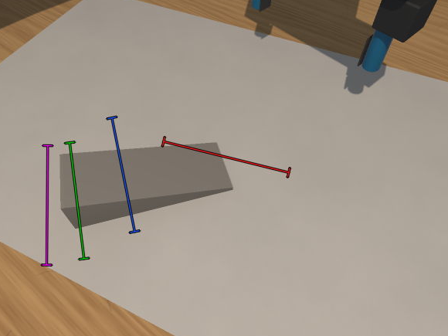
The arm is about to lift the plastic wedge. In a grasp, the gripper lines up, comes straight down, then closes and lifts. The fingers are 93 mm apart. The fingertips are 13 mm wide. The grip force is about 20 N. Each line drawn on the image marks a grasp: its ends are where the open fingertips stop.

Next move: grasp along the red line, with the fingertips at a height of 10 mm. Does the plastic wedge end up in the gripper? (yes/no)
no
